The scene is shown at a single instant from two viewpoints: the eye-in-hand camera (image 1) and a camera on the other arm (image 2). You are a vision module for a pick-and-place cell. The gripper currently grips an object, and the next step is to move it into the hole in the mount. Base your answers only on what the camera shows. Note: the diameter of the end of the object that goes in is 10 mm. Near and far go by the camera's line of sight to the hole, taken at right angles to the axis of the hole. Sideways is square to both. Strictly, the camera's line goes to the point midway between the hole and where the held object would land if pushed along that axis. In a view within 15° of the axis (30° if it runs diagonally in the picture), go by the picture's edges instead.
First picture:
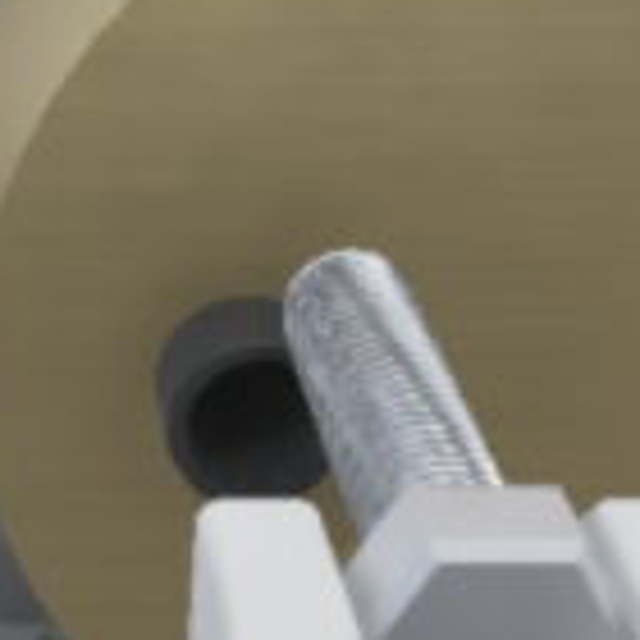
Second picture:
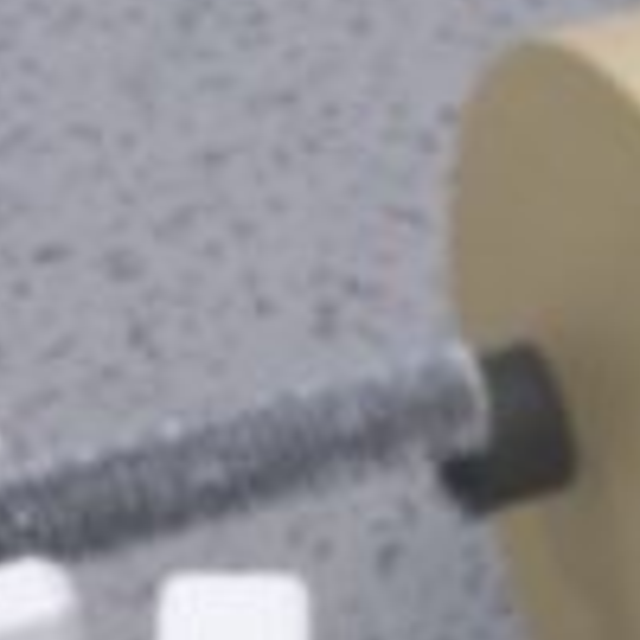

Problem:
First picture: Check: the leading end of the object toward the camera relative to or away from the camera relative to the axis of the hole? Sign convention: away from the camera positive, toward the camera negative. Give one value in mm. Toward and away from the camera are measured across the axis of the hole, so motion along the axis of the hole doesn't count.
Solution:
-6.8

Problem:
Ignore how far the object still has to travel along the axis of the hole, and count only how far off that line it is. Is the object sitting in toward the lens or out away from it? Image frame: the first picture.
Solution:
in

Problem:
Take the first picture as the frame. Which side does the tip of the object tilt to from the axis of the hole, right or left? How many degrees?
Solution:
0°

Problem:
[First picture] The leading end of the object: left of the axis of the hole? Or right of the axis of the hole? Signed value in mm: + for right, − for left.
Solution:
+9.2

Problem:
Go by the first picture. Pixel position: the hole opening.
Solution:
(258, 426)

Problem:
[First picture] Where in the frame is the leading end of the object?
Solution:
(345, 308)

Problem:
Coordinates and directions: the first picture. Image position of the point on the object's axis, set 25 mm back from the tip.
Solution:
(402, 445)

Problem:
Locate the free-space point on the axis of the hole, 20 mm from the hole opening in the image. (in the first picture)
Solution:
(296, 541)

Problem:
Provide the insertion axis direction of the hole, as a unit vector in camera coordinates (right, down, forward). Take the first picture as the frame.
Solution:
[0.01, -0.47, 0.88]

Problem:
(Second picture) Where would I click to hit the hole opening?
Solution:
(448, 444)

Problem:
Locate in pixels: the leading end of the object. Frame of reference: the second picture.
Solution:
(468, 394)

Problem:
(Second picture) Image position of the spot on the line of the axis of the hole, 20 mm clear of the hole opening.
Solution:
(240, 505)

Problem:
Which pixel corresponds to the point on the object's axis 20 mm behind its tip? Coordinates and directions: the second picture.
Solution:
(252, 457)

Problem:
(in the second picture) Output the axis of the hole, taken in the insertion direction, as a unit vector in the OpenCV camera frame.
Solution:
[0.94, -0.29, 0.20]

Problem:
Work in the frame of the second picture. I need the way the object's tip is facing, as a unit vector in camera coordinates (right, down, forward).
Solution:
[0.94, -0.29, 0.20]

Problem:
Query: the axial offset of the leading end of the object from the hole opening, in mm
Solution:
0.2 mm

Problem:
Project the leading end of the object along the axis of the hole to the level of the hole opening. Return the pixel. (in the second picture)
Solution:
(470, 393)

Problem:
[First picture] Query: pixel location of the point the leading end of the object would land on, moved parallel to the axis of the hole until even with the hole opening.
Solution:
(345, 307)
